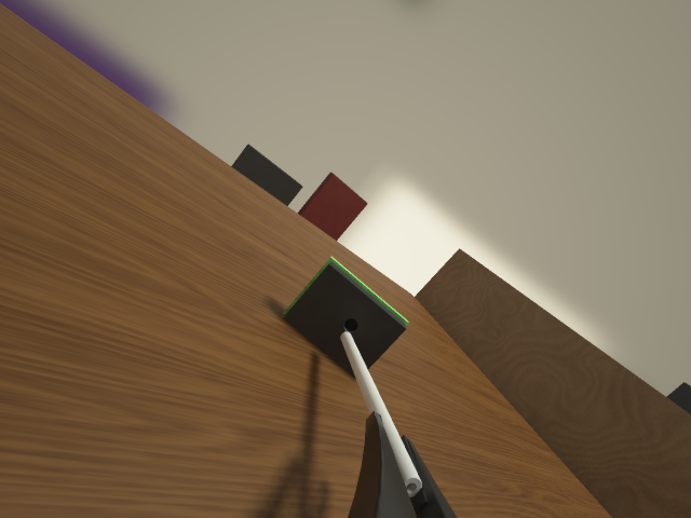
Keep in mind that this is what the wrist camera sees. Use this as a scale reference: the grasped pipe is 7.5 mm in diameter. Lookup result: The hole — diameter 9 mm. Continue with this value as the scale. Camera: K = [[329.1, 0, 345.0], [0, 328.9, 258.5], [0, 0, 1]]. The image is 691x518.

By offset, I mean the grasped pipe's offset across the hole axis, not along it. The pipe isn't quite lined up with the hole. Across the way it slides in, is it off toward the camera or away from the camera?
away
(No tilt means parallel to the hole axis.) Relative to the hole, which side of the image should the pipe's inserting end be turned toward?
Right
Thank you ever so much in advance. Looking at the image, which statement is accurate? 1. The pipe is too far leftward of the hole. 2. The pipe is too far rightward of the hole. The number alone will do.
1
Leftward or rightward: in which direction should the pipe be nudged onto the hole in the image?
Rightward
